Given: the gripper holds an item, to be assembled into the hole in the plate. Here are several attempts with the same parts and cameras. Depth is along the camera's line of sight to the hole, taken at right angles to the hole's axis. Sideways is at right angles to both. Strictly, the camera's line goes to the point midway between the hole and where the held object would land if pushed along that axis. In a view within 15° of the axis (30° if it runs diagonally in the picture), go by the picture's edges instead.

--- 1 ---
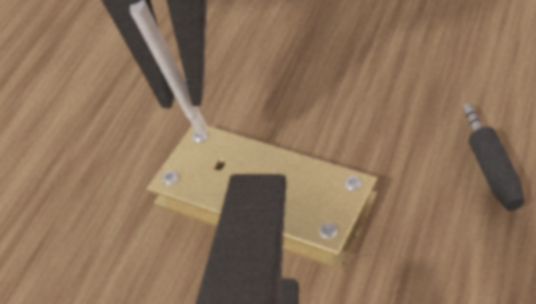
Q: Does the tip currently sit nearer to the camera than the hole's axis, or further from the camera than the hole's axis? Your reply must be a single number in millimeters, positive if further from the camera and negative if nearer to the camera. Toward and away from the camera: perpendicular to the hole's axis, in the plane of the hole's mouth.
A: -1.0
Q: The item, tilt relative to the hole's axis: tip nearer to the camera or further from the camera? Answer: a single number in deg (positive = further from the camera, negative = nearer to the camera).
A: -7
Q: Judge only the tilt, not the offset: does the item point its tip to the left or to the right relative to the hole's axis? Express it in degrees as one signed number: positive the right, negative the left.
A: 7
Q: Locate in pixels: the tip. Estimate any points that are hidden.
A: [202, 130]
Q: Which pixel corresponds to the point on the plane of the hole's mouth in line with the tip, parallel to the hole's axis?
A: [215, 168]
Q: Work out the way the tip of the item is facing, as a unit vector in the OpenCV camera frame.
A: [0.21, 0.59, 0.78]

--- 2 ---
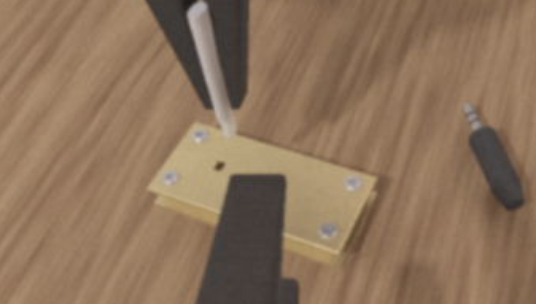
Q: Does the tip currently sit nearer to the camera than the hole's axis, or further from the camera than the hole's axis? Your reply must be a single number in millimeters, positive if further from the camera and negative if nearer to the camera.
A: -4.7
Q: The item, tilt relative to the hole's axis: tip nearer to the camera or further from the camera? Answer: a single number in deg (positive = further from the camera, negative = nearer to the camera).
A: -1
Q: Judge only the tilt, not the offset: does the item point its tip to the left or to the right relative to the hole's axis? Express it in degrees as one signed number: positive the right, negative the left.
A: -1
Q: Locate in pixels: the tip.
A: [230, 132]
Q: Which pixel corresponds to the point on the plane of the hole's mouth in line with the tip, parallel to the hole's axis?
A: [241, 170]
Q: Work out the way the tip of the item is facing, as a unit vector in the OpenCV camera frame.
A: [0.04, 0.56, 0.83]

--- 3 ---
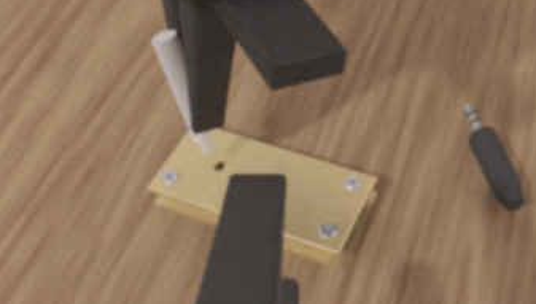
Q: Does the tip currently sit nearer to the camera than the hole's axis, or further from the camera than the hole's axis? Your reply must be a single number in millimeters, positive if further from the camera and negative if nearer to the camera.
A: -0.5
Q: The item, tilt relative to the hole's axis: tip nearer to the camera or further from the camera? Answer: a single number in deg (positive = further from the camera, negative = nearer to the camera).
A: -2
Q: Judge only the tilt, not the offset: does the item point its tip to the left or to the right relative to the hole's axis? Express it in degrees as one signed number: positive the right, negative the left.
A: 2
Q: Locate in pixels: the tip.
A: [209, 149]
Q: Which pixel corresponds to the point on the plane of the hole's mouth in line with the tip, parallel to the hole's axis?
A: [215, 167]
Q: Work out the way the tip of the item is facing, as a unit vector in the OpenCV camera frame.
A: [0.10, 0.56, 0.82]

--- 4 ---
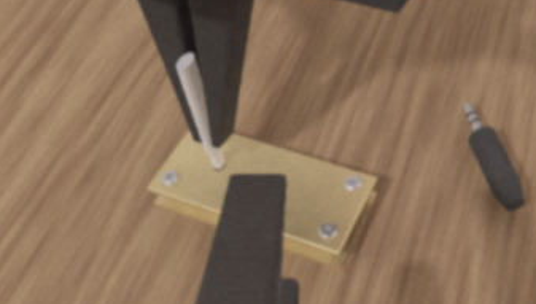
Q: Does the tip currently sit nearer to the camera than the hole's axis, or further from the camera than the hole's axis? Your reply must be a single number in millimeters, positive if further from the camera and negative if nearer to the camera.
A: 0.0
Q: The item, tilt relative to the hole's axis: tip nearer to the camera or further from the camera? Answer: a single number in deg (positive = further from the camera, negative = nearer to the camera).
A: 0
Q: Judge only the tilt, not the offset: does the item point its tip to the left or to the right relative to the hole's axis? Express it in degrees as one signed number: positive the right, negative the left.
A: 0
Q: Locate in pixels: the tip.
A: [219, 164]
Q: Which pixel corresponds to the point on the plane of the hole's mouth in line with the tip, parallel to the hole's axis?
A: [219, 165]
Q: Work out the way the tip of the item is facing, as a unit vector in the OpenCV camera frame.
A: [0.05, 0.54, 0.84]

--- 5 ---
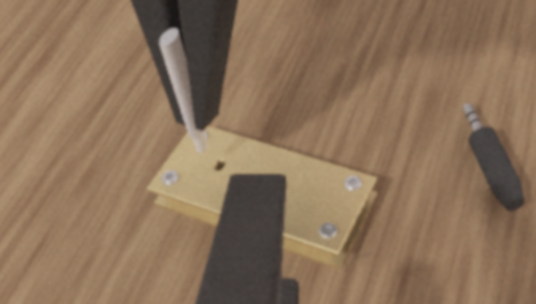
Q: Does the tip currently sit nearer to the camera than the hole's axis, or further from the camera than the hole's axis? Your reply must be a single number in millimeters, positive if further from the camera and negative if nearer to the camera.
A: -0.6
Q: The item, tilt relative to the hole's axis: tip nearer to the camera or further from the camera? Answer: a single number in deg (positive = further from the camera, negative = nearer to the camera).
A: 1
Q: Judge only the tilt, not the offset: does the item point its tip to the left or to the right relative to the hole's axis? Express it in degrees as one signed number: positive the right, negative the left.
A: -2
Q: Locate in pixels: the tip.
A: [202, 147]
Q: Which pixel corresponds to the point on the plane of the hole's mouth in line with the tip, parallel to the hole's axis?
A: [210, 169]
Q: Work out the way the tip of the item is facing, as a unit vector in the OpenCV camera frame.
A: [0.01, 0.53, 0.85]

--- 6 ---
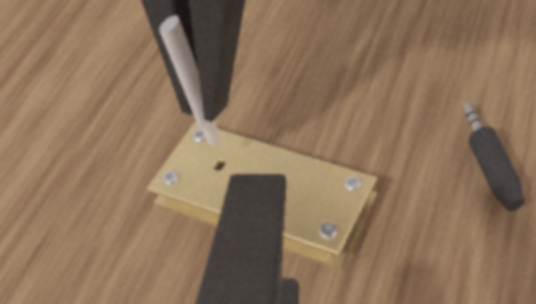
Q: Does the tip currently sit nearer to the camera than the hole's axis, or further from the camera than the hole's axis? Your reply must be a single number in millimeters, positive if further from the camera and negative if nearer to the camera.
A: -0.7
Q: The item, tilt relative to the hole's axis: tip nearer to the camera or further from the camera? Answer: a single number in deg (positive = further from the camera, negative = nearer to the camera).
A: -2
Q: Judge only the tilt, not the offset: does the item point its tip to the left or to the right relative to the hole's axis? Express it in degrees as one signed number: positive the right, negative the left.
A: 2
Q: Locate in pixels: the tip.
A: [214, 140]
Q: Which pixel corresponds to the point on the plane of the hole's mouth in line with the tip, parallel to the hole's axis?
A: [222, 166]
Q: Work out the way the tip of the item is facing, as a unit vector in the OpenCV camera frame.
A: [0.10, 0.56, 0.82]

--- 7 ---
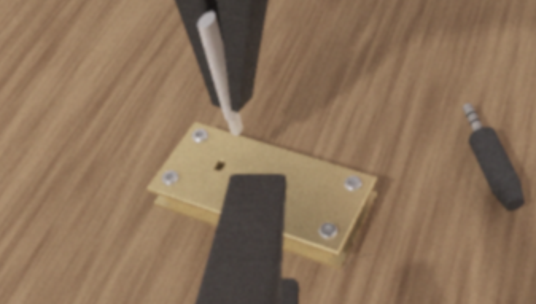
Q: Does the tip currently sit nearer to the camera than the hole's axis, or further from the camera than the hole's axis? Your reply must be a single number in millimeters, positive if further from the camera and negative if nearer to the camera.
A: 5.9
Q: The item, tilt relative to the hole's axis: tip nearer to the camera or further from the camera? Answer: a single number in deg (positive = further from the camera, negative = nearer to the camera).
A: 0
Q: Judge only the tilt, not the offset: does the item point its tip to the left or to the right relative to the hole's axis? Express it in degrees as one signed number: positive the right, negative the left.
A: 0
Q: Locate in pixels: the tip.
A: [237, 130]
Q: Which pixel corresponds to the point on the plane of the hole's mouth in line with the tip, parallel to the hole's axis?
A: [241, 144]
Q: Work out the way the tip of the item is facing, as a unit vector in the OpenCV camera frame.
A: [0.05, 0.54, 0.84]

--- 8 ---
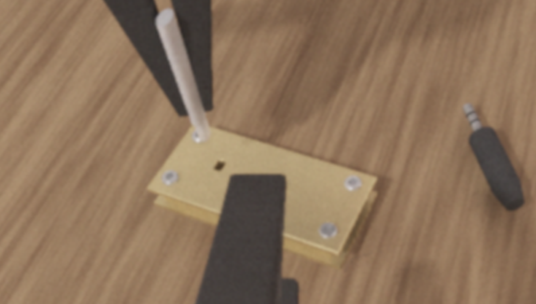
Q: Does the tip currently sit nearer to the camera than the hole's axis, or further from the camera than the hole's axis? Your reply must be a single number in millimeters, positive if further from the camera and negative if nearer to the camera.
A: -1.5
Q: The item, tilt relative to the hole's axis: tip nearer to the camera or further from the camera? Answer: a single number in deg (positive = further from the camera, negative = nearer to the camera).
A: 0
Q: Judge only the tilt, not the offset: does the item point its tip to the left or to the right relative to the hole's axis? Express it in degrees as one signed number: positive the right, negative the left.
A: 0
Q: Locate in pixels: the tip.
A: [205, 136]
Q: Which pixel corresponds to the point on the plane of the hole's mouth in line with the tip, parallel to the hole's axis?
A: [216, 170]
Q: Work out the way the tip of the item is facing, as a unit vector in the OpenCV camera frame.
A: [0.05, 0.54, 0.84]
